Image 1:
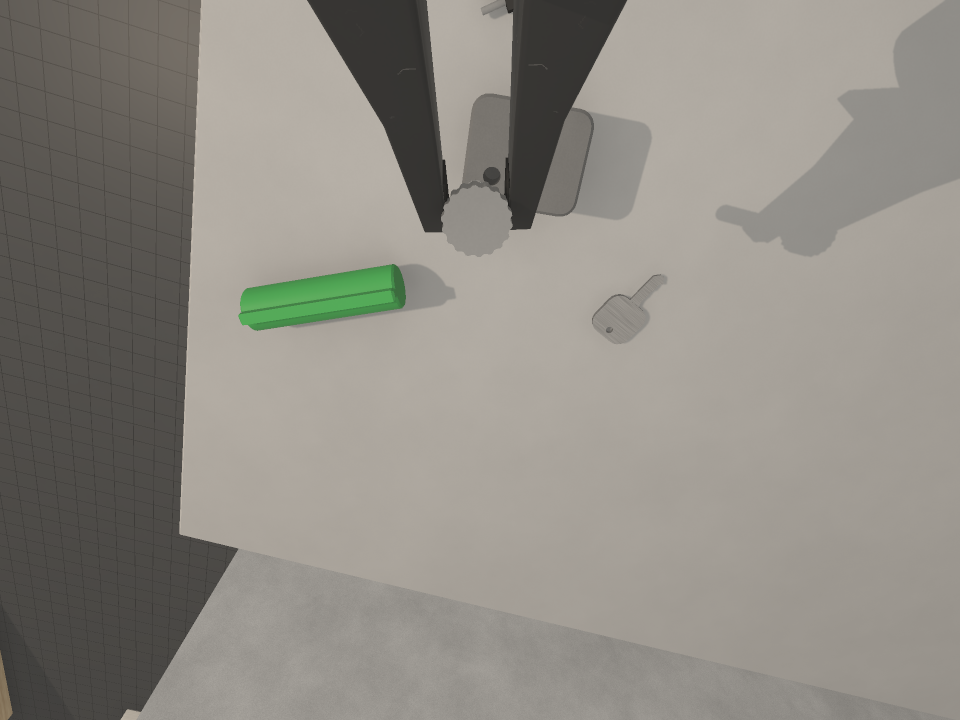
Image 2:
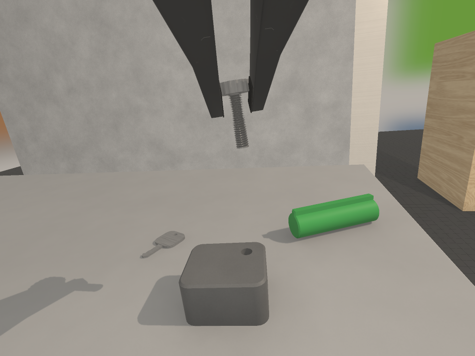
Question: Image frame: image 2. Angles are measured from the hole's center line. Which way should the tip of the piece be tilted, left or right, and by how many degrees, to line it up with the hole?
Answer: Left, 3.4 degrees

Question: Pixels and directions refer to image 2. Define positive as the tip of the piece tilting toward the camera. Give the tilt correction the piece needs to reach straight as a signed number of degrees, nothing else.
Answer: -3.3

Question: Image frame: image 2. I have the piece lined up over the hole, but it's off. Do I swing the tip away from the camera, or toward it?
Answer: Away from the camera.

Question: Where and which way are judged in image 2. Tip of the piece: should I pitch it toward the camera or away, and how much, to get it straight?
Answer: Away, 3.3°

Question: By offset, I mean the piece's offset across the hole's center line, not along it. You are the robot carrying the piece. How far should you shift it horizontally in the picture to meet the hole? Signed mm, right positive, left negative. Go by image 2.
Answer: -3.8 mm

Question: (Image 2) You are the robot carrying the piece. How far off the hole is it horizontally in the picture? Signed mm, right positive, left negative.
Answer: +3.8 mm

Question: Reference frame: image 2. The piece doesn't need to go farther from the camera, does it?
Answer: Yes, it does.

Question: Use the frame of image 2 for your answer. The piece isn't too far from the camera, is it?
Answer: No, it isn't.

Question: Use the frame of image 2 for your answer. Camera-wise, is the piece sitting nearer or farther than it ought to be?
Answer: nearer
